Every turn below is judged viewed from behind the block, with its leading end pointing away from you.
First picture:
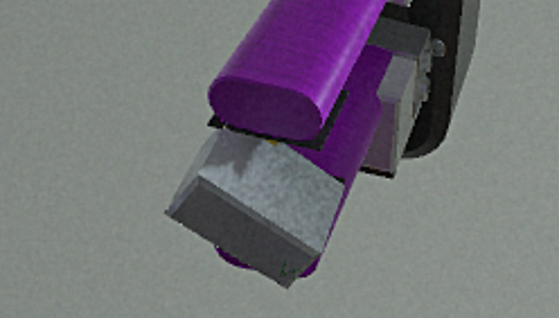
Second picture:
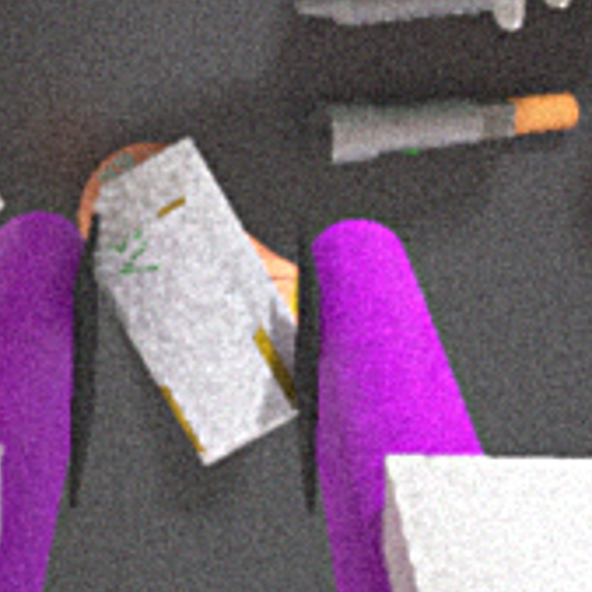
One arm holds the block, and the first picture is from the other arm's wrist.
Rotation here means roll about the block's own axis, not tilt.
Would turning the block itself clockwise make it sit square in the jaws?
Yes
